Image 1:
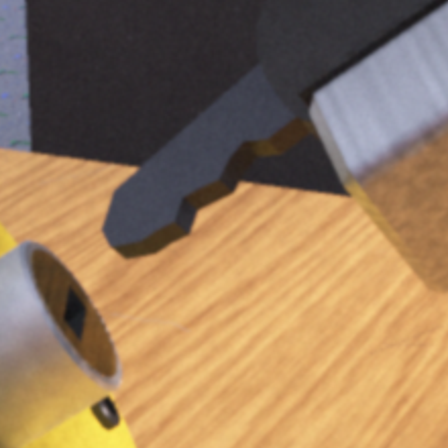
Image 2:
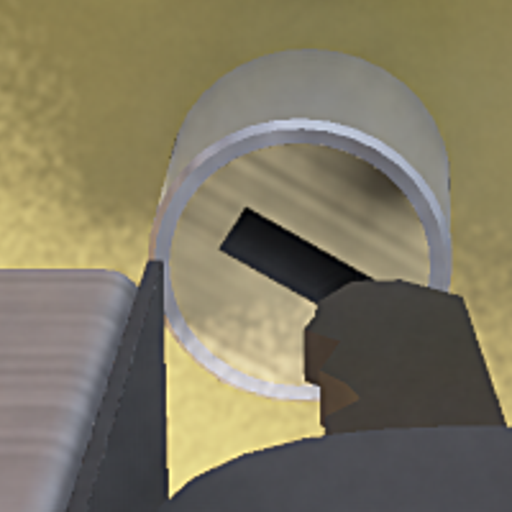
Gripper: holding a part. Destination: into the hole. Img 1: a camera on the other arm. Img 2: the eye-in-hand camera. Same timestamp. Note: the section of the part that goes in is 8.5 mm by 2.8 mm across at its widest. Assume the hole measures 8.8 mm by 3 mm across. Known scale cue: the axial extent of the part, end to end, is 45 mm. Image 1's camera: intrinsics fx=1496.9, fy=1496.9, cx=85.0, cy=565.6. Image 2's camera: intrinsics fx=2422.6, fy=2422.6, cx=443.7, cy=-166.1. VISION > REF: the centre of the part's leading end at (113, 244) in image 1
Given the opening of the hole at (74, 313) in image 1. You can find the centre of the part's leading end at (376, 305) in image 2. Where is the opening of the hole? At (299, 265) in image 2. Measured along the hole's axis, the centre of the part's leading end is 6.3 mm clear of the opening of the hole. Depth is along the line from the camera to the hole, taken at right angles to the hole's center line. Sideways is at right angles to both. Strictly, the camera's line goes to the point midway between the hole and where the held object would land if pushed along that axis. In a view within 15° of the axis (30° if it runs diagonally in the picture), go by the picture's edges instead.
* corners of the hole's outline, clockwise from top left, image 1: (69, 284), (86, 308), (80, 343), (62, 318)
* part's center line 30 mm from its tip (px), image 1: (361, 32)
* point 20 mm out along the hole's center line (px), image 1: (248, 201)
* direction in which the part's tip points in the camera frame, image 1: [-0.74, 0.57, 0.35]
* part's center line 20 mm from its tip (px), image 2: (413, 458)
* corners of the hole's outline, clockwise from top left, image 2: (245, 205), (381, 282), (353, 325), (218, 249)
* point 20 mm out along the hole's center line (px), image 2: (279, 435)
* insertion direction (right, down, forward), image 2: [-0.01, -0.23, 0.97]
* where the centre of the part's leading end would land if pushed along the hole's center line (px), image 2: (378, 258)
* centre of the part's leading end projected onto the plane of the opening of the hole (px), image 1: (61, 278)

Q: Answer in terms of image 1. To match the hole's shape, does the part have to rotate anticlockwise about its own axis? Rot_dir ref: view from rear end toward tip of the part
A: no

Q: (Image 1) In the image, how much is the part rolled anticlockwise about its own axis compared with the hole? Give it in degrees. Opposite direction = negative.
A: 32

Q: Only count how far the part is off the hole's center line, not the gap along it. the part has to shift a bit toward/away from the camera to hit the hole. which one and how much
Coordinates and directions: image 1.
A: toward, 2.7 mm

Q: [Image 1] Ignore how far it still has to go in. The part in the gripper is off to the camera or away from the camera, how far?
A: Away from the camera, 2.7 mm.

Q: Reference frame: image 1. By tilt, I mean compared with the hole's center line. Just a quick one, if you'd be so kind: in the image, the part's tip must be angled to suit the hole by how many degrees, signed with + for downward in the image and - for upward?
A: -7°
